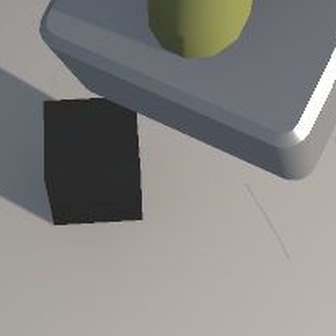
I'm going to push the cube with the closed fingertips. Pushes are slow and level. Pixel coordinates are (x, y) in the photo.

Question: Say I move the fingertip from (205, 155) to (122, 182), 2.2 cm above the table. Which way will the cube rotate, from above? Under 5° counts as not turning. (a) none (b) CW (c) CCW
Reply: b
